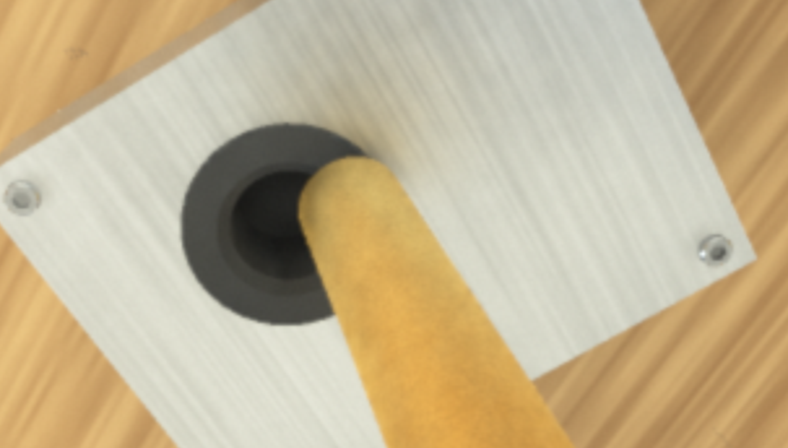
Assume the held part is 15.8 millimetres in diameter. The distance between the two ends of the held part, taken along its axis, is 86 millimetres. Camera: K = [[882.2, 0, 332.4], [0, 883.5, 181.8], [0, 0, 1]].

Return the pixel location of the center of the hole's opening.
(289, 230)
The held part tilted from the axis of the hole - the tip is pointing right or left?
Left
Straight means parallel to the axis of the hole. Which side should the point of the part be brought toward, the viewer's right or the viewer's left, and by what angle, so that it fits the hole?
The viewer's right, 7°
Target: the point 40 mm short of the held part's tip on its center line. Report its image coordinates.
(434, 369)
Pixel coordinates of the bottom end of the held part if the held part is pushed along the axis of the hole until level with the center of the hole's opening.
(350, 202)
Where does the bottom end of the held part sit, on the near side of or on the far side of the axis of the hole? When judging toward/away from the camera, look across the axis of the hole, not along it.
Near side
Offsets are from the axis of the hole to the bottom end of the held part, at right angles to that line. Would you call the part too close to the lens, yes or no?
Yes
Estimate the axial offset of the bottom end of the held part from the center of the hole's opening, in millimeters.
1.4 mm
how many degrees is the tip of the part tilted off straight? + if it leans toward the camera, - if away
+7°
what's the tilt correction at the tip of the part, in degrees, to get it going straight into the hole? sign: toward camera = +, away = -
-7°
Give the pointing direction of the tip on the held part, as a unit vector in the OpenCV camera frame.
[-0.21, -0.41, 0.89]
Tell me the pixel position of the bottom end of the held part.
(351, 206)
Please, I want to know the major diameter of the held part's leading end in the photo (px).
106 px
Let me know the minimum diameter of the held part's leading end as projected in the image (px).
92 px
